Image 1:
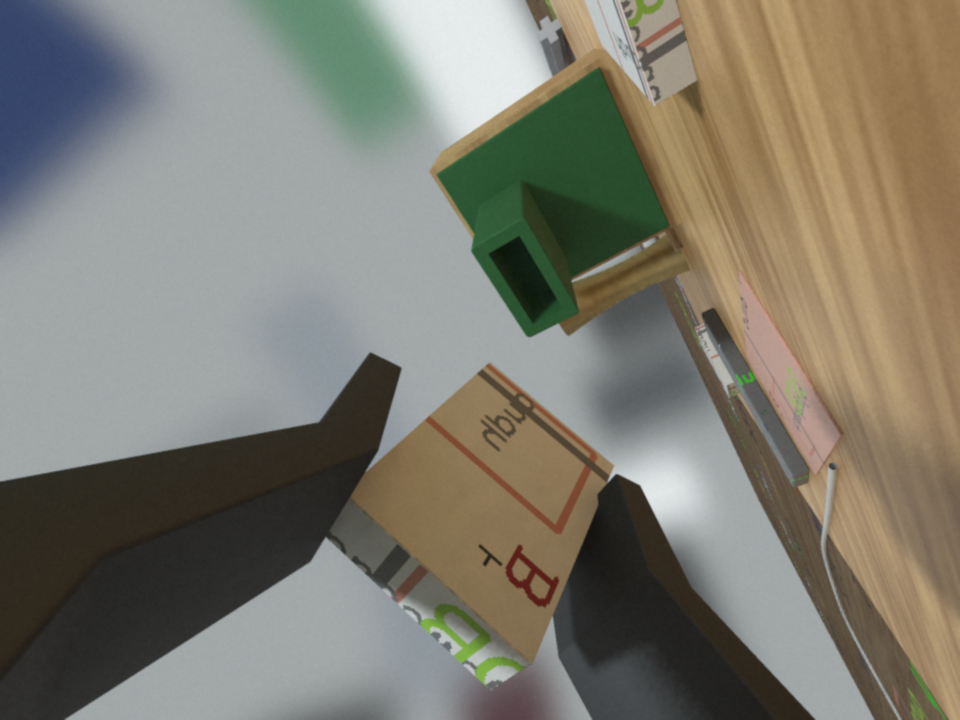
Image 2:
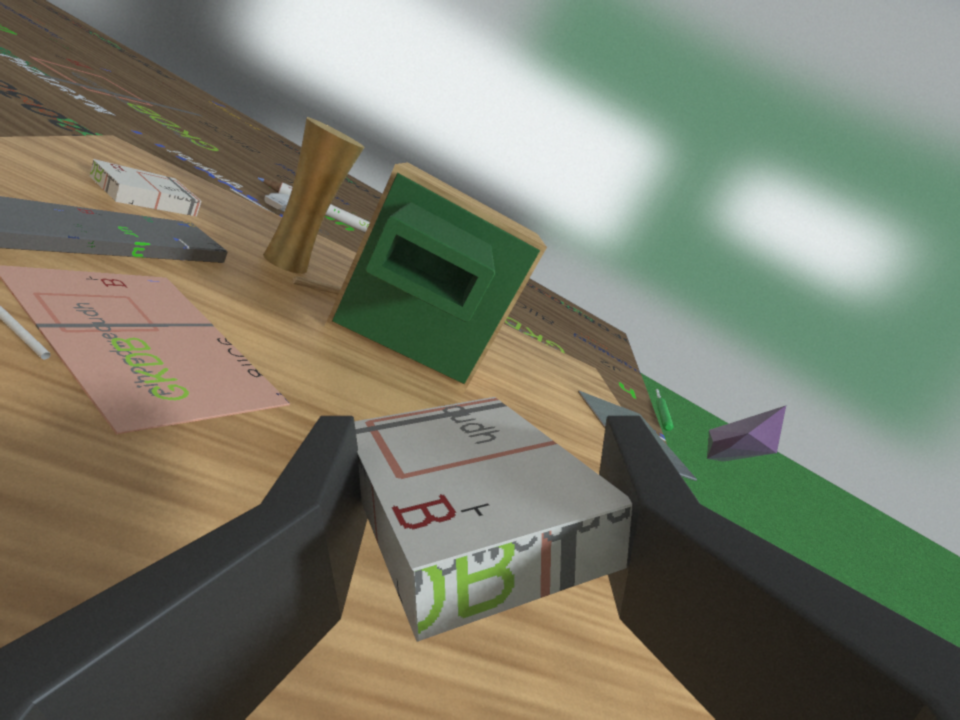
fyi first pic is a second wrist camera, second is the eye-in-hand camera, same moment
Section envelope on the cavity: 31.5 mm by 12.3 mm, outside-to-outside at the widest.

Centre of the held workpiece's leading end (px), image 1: (537, 428)
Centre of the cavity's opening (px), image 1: (526, 282)
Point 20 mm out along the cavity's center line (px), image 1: (528, 307)
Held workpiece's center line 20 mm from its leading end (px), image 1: (491, 491)
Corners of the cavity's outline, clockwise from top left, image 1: (488, 253), (519, 235), (562, 308), (532, 324)
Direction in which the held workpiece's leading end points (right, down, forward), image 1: [0.44, -0.37, 0.82]
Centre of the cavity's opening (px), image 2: (430, 271)
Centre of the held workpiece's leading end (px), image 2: (424, 432)
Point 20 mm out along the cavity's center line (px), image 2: (424, 285)
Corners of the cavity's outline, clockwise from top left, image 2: (396, 233), (478, 276), (462, 307), (381, 266)
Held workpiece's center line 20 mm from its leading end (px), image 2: (465, 482)
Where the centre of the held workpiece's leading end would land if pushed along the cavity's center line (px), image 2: (450, 298)
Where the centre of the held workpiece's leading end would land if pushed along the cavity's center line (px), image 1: (525, 249)
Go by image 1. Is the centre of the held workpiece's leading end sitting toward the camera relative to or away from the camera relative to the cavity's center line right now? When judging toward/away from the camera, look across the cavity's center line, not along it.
Toward
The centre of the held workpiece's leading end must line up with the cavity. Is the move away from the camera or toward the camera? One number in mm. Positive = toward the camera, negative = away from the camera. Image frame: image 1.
-11.9
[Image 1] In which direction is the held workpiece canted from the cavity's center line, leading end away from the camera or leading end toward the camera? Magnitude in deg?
10° away
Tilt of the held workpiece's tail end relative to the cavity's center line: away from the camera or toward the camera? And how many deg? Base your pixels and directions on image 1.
10° toward
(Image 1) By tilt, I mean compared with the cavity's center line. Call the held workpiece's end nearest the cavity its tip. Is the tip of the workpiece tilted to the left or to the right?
The tip is tilted to the right.
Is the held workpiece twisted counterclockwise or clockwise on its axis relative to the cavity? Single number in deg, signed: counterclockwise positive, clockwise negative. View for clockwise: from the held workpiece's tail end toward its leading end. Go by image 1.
28
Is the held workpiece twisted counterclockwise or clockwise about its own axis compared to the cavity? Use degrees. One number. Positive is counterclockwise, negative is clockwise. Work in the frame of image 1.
28
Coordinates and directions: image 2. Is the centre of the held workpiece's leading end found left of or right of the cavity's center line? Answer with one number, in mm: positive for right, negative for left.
6.8
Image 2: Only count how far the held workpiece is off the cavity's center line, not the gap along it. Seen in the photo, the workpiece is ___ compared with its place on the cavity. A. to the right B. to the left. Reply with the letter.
A
